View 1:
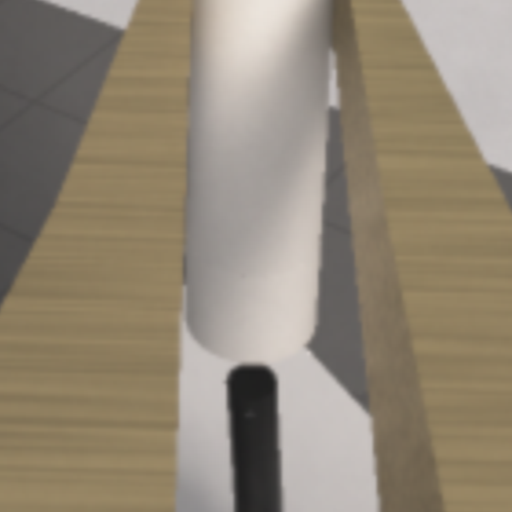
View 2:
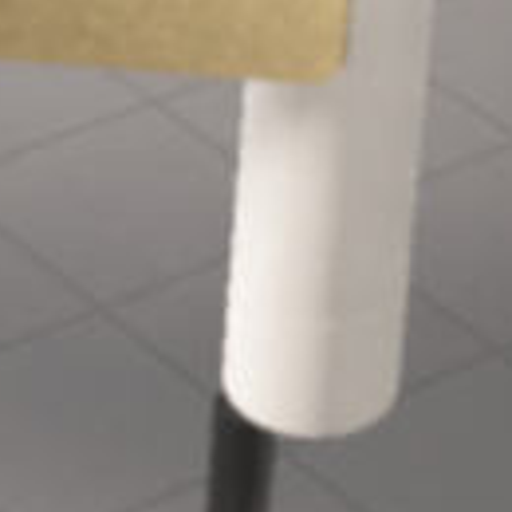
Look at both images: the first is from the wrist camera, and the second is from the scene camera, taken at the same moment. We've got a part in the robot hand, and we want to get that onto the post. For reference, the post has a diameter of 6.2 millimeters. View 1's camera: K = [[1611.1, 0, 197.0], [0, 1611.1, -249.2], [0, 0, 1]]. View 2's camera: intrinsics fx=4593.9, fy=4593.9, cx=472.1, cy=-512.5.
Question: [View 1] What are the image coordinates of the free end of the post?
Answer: (251, 381)

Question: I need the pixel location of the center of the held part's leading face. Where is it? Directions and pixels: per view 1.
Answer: (250, 318)

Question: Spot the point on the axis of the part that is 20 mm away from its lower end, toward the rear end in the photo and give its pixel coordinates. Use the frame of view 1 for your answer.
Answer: (255, 185)

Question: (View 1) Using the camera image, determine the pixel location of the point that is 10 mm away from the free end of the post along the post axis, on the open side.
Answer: (247, 317)

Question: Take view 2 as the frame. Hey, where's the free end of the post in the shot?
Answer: (245, 404)

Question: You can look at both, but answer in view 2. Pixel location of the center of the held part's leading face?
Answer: (311, 382)

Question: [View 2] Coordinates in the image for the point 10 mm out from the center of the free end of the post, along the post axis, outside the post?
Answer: (252, 315)

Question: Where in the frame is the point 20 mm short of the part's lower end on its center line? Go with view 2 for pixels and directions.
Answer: (325, 210)

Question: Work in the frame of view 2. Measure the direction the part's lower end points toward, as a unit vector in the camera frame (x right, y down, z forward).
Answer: [-0.08, 0.88, 0.47]

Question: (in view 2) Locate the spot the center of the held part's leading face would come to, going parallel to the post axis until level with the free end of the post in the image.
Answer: (308, 418)

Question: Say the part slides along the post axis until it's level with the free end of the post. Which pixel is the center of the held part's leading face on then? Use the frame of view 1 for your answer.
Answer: (251, 343)

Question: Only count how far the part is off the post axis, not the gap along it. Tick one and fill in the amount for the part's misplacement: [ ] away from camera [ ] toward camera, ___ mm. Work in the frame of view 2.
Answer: Toward camera, 1.6 mm

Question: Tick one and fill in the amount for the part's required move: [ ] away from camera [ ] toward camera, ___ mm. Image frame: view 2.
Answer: Away from camera, 1.6 mm

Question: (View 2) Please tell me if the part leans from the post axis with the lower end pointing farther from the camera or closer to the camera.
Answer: Farther

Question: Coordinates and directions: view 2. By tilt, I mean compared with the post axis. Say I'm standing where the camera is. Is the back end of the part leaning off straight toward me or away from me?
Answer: Toward

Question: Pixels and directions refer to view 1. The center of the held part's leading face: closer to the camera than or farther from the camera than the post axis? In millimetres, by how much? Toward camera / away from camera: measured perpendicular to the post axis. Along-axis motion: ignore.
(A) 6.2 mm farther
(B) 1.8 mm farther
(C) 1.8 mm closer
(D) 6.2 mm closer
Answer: A

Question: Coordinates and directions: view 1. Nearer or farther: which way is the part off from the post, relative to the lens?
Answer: Farther
